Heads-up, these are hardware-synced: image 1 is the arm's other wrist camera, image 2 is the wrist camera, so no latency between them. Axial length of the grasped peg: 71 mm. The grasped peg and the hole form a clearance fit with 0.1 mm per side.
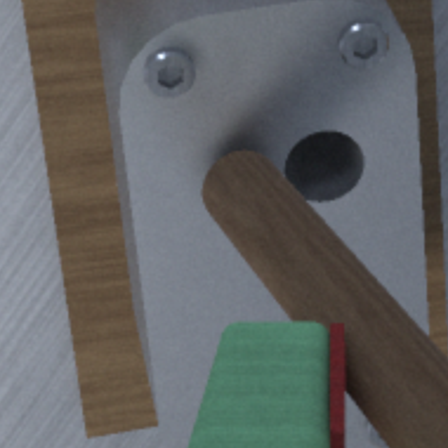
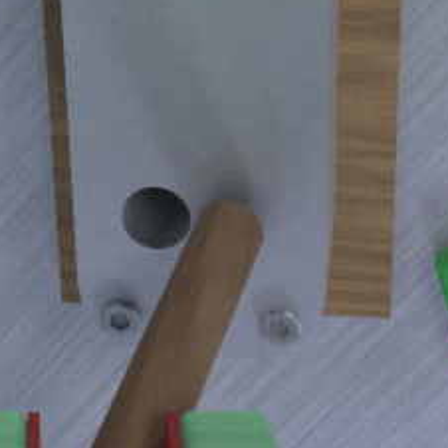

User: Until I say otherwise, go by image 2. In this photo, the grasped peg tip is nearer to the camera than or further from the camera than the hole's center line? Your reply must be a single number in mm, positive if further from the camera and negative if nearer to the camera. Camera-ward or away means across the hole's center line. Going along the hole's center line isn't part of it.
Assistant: -2.1
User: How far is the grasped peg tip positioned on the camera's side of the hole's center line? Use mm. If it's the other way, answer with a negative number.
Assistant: 2.1
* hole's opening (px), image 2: (156, 218)
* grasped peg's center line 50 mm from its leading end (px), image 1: (416, 399)
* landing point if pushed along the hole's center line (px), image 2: (231, 222)
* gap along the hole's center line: 2.1 mm
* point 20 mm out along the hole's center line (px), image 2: (131, 299)
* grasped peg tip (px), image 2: (229, 230)
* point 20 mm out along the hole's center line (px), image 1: (364, 264)
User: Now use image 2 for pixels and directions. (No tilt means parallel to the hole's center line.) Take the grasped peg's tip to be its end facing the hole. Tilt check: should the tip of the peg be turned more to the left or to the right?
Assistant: left
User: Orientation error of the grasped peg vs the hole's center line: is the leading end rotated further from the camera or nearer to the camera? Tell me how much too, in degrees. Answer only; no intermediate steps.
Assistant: nearer, 9°
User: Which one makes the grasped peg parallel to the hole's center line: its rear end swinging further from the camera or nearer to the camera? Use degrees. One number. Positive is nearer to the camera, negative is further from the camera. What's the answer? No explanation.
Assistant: 9
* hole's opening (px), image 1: (324, 166)
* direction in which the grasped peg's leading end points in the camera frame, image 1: [-0.33, -0.31, 0.89]
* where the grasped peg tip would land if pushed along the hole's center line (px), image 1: (237, 178)
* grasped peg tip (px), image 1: (240, 188)
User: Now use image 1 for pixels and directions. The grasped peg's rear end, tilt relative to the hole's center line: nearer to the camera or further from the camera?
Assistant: nearer
